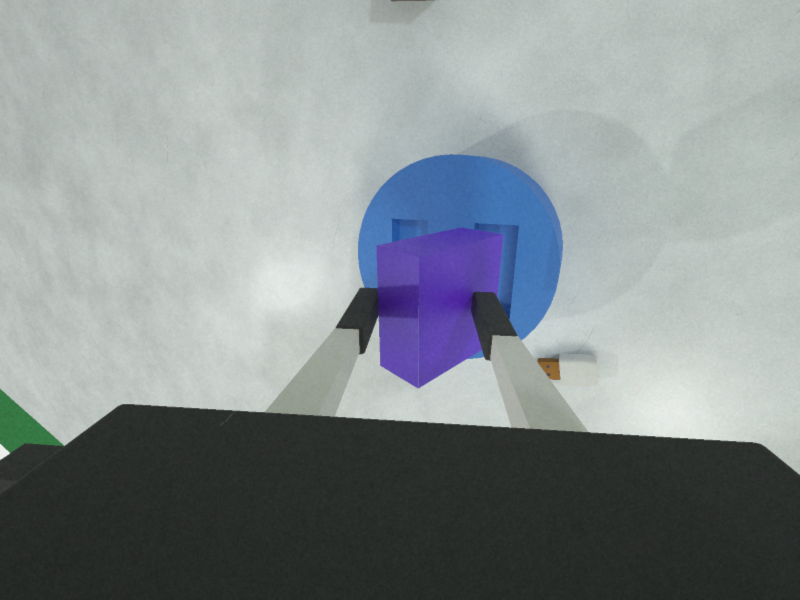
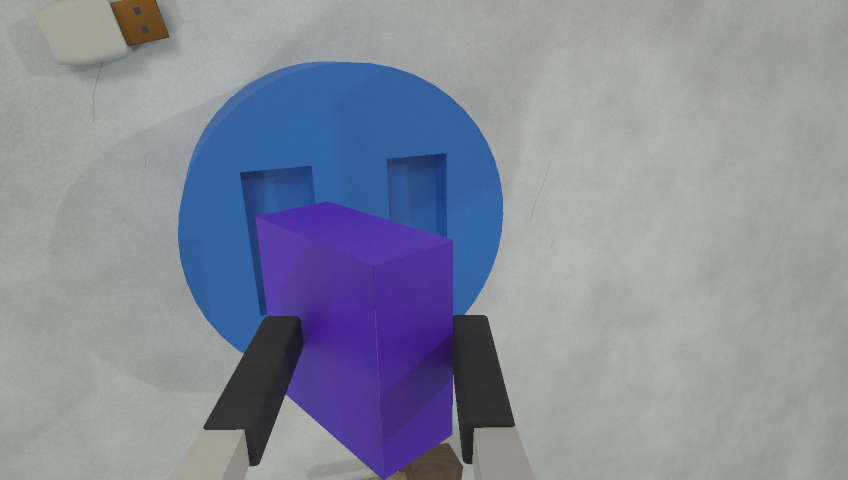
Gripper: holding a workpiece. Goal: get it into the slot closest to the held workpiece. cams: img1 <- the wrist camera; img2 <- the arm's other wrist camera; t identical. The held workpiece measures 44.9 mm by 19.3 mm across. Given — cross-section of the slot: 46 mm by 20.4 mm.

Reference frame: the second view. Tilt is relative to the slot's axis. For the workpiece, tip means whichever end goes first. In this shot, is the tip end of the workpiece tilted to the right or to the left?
It's tilted to the left.

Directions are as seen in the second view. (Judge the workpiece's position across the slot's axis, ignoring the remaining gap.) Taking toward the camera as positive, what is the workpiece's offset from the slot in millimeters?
-2.7 mm
